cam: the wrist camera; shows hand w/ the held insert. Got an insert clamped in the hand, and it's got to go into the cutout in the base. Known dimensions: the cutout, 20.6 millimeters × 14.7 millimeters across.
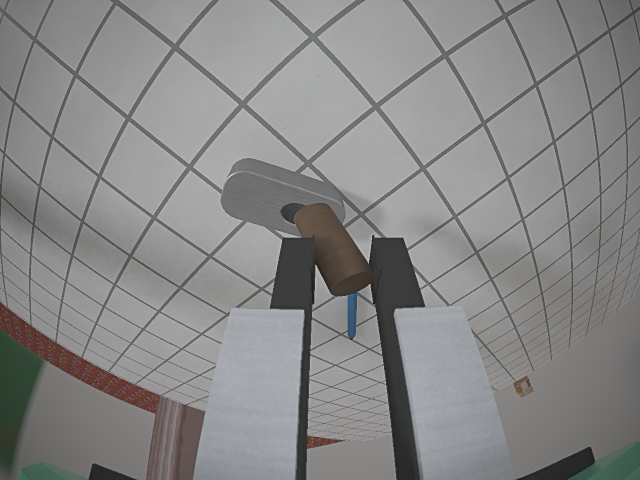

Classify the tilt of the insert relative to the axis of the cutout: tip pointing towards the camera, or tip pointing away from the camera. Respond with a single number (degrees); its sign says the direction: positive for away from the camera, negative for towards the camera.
-6
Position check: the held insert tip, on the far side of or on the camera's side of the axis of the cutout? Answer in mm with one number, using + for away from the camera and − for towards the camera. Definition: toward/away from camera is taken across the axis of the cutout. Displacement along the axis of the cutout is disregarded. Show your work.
Tip at [312, 214], cutout at [298, 215]
Gap along the axis ≈ 25.3 mm
Pushed straight in, it lands at [310, 189]
Its miss has a component of 25.2 px towards the camera
Scale that way ≈ 1.47 px/mm
Offset = 25.2 / 1.47 = 17.1 mm
Final answer: -17.1
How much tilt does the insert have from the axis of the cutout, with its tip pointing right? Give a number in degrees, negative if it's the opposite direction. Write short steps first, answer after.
Tip at [312, 214]
30 mm back along its center line: [337, 257]
If it were straight, that would be at [315, 255]
The difference has a component of 22.5 px right
At about 2.42 px/mm, that's 22.5 / 2.42 = 9.3 mm
Its back end leans asin(9.3 / 30) = 18° that way, so its tip points left
Final answer: -18
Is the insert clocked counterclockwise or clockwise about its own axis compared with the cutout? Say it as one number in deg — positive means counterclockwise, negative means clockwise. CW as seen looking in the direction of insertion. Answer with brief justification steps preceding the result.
Across its tip, its midline runs from [293, 219] to [331, 210]
Matched to the cutout, that would run from [294, 212] to [329, 216]
So it's rolled about 24° counterclockwise
Final answer: 24
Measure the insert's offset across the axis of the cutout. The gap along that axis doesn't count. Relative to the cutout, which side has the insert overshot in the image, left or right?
Right
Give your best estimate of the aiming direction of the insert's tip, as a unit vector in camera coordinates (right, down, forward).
[-0.38, -0.66, 0.64]
